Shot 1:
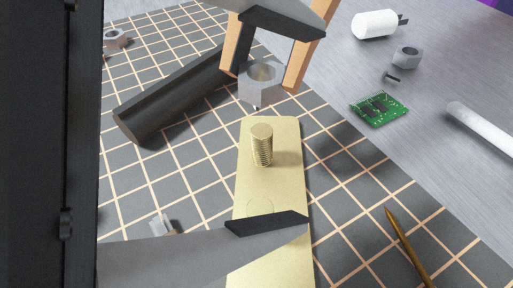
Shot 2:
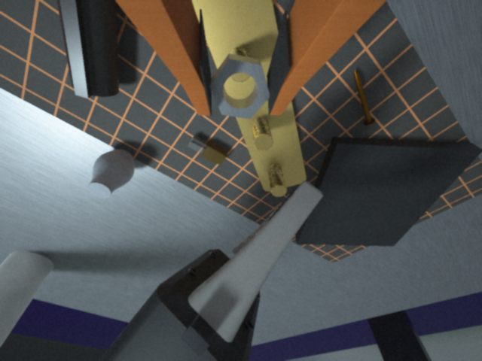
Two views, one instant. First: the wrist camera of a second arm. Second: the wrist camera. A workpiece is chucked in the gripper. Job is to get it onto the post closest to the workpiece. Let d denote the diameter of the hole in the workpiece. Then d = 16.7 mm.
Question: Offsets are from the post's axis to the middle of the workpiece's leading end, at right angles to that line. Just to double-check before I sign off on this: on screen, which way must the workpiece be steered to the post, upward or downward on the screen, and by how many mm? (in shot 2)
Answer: Downward, 1.0 mm
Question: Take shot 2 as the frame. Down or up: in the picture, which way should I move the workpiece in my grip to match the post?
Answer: down
